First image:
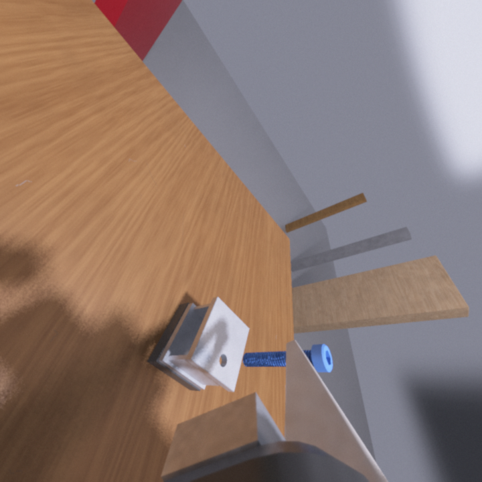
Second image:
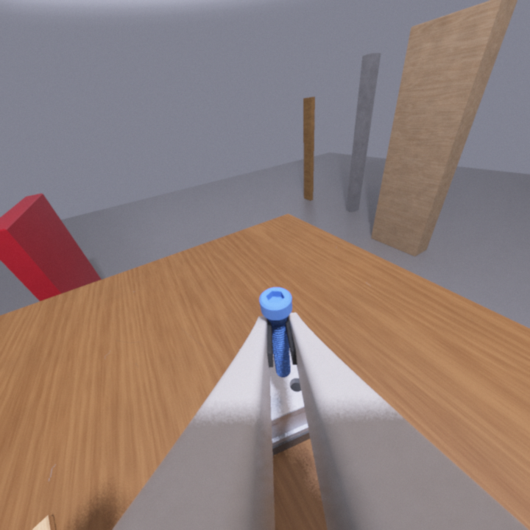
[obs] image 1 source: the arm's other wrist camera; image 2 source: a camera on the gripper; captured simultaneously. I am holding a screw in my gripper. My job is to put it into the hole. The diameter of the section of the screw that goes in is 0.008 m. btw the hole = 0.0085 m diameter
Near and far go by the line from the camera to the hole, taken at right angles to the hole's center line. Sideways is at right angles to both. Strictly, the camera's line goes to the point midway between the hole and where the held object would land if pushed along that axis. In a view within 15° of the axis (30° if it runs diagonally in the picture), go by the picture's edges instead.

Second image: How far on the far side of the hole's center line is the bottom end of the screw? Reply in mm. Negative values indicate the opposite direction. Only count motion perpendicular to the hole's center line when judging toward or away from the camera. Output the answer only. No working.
-6.7

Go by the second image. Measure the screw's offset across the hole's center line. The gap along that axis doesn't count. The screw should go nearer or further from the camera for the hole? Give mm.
Further, 6.7 mm.

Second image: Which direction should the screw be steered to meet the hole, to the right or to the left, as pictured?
It should be steered to the right.

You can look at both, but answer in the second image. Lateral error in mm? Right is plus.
-6.7 mm
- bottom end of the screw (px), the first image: [246, 359]
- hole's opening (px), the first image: [223, 360]
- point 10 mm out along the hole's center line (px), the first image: [233, 360]
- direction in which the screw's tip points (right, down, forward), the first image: [-0.78, 0.33, 0.53]
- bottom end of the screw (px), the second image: [283, 370]
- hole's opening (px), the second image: [296, 384]
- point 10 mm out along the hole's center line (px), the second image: [296, 376]
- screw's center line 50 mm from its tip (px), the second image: [275, 300]
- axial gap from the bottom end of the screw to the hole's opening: 28.6 mm
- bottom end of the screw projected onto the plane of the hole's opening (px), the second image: [286, 396]
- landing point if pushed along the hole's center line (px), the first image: [214, 360]
